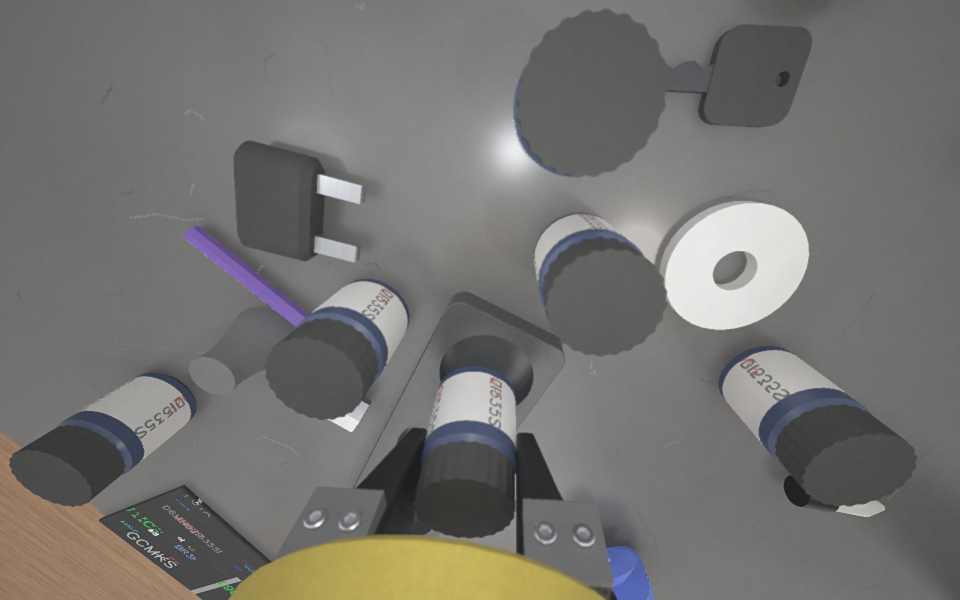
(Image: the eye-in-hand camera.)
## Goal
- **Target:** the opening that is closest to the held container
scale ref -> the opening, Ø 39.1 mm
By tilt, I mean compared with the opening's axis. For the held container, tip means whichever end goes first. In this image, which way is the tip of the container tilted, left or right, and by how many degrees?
Left, 2 degrees
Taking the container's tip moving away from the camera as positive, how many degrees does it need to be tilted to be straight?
5°
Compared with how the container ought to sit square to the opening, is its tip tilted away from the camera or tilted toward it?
Toward it
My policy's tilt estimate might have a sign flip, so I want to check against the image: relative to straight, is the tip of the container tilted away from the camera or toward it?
The tip is tilted toward the camera.
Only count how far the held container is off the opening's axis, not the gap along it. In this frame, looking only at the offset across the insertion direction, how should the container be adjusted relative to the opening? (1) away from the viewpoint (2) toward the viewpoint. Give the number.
2
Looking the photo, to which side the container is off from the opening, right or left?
Left
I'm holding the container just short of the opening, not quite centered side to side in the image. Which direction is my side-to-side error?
Leftward.
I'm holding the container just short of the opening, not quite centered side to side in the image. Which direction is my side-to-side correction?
Rightward.
